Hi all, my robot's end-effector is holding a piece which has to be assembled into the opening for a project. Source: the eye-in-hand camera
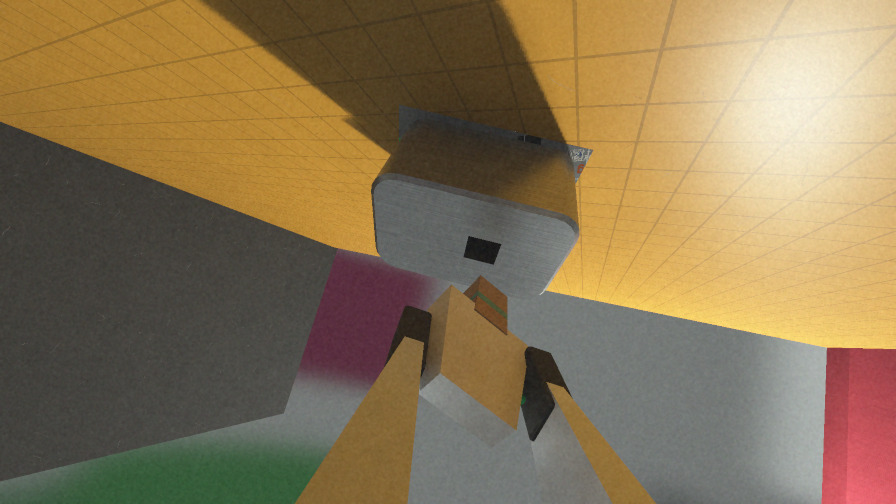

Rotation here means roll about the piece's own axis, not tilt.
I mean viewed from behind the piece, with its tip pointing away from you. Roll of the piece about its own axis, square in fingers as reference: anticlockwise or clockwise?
clockwise

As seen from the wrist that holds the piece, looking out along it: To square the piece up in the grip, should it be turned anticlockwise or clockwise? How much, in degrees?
anticlockwise, 18.2°
